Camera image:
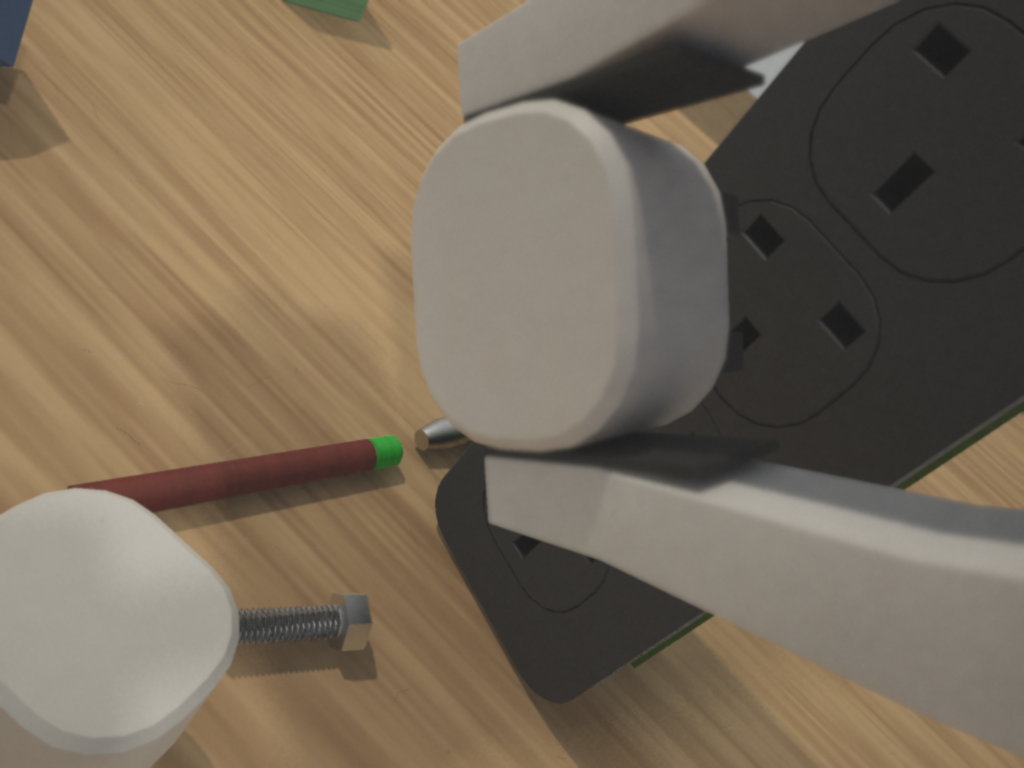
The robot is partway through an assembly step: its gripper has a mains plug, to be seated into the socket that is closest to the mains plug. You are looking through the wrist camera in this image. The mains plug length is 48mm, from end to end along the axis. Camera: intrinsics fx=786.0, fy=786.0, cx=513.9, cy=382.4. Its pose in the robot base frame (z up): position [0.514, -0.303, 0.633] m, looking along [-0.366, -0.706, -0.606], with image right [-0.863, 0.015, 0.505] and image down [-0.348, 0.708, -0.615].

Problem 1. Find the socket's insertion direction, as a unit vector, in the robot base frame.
[-0.82, -0.58, 0.00]
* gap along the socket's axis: 21 mm
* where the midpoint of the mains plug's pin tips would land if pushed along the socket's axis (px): [738, 285]
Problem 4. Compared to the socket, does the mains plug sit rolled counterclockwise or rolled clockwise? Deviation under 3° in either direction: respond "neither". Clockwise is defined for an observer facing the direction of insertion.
clockwise
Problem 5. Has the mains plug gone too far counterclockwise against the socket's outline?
No
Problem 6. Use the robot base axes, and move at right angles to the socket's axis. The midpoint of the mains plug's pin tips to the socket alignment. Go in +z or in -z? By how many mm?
0 mm
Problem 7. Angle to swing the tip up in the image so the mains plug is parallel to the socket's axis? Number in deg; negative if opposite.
3
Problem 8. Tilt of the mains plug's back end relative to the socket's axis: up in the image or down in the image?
up
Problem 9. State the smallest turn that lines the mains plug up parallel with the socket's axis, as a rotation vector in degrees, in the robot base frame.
[-4, 6, -2]
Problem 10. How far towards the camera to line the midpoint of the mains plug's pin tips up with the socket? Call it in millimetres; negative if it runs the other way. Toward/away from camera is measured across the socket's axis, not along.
5
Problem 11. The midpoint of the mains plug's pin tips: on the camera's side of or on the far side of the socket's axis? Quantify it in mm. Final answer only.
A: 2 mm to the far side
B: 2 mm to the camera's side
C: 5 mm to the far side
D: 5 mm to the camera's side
C
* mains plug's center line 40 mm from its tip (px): [540, 282]
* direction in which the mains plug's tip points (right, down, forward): [0.62, -0.07, 0.78]
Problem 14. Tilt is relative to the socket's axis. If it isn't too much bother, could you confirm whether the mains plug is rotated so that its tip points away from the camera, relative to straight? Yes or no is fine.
Yes
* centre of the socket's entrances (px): [763, 314]
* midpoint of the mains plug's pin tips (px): [678, 289]
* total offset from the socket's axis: 8 mm
